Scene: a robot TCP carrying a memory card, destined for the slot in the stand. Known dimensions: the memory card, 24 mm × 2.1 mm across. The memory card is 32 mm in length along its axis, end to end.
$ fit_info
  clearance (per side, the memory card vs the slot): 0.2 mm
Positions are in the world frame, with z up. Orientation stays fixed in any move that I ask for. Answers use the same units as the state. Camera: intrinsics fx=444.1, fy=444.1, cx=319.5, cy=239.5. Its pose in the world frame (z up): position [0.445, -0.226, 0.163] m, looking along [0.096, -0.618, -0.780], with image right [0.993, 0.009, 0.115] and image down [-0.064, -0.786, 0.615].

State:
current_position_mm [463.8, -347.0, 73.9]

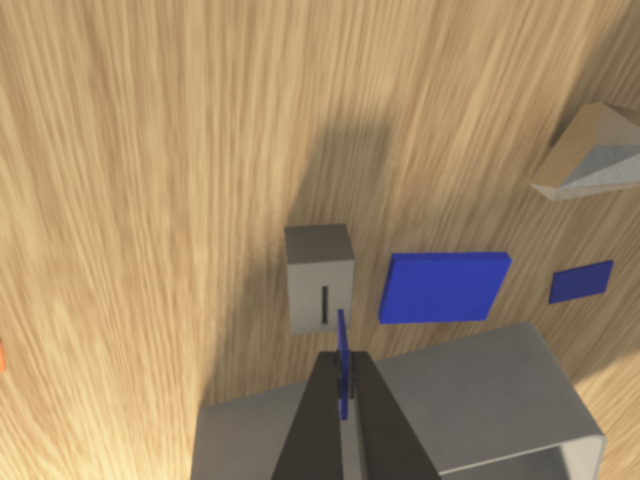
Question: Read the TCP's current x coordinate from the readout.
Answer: 463.8
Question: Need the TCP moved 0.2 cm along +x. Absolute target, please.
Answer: [465.8, -347.0, 73.9]
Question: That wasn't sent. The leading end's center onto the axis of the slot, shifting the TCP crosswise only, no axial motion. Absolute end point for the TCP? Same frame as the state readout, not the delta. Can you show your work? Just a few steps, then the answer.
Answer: Now at [463.8, -347.0, 73.9]
Move by [-1.4, -14.7, 0.0]
x: 463.8 - 1.4 = 462.4
y: -347.0 - 14.7 = -361.7
z: 73.9 + 0.0 = 73.9
Answer: [462.4, -361.7, 73.9]
